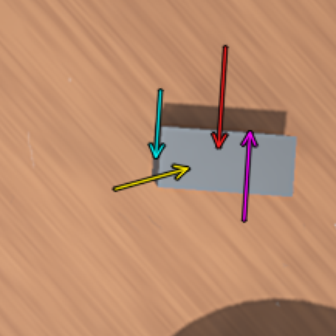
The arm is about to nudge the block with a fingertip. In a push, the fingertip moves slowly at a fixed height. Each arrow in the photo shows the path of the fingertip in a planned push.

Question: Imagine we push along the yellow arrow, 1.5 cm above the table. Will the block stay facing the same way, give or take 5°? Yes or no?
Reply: Yes
